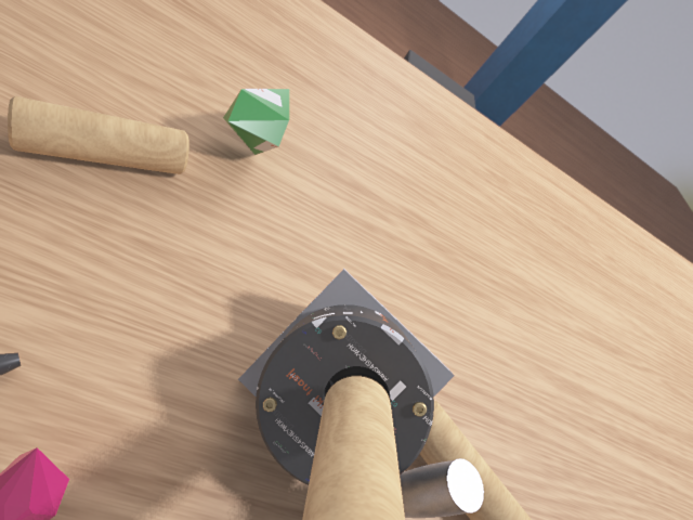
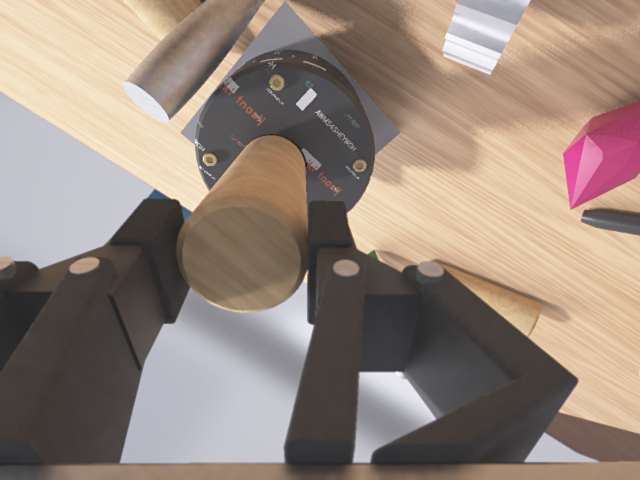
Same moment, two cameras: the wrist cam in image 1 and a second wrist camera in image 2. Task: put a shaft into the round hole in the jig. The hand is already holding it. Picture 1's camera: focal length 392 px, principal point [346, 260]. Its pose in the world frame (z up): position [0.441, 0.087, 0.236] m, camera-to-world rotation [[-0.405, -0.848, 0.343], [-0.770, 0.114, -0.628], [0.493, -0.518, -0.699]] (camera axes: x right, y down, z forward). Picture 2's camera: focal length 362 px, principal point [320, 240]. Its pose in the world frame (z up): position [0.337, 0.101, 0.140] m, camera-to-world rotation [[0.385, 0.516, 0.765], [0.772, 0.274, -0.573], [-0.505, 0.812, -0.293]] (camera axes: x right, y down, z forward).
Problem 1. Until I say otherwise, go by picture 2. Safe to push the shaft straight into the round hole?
No. Swing the shaft's rear end 9.9° to the far side, pivoting on its leading end. Shift the shaft 1.0 mm to the far side. Then guide it straight in.
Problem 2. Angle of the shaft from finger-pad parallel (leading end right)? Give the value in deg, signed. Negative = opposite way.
-1.7
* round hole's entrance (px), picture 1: [356, 400]
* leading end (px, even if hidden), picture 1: [357, 405]
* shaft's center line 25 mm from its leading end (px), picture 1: [356, 437]
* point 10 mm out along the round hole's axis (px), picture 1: [357, 407]
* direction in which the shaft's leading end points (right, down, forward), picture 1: [0.04, -0.18, 0.98]
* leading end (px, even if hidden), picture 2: [272, 168]
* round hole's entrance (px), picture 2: [273, 167]
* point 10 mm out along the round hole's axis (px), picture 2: [271, 175]
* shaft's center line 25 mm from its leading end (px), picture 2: [268, 181]
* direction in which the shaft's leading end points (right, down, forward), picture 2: [-0.05, -0.41, 0.91]
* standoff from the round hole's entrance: 3.9 mm
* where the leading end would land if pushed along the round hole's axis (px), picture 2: [273, 165]
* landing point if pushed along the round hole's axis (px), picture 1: [357, 402]
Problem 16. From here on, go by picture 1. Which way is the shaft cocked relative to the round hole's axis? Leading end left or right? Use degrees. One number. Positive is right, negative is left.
2.1
